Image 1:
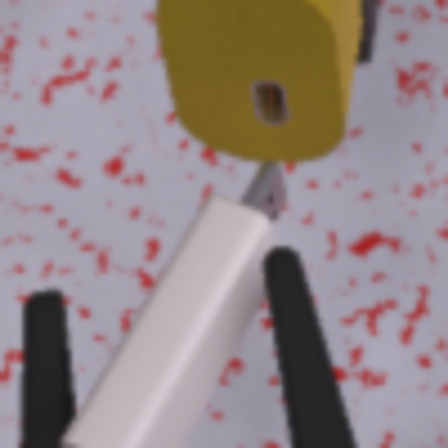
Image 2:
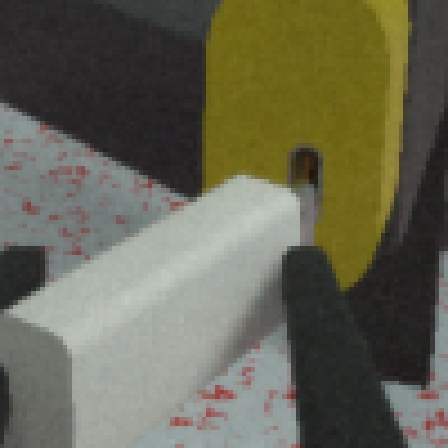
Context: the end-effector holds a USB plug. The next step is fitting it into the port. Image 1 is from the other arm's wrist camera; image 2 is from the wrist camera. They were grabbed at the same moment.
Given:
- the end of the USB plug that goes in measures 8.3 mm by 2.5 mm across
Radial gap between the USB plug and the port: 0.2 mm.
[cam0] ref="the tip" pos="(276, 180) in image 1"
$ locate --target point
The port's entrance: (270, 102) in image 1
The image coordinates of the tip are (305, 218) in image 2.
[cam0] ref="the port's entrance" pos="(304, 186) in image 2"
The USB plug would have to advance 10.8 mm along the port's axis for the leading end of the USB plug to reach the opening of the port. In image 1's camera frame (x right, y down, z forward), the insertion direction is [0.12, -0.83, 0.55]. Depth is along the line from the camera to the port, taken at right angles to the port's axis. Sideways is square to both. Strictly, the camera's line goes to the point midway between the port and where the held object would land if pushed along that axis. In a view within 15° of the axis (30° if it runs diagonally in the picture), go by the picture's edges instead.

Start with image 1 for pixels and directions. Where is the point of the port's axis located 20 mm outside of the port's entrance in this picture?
(243, 258)
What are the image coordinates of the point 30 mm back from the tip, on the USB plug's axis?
(142, 409)
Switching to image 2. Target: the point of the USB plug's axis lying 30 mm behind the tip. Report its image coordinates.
(108, 353)
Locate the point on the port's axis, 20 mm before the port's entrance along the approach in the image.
(258, 272)
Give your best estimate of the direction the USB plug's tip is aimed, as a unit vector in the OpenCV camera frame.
[0.59, -0.20, 0.79]
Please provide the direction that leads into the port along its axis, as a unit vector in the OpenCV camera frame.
[0.29, -0.24, 0.93]
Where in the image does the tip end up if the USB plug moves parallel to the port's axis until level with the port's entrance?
(326, 175)
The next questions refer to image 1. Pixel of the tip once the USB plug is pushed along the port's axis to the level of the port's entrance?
(290, 96)
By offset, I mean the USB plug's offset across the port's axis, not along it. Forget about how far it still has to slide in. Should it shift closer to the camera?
No
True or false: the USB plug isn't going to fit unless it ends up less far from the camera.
False
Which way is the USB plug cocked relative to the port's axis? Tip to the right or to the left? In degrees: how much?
right, 19 degrees
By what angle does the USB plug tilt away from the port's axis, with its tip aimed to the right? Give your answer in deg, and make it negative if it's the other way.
19
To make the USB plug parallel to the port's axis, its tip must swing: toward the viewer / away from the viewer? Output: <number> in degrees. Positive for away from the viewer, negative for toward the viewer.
3
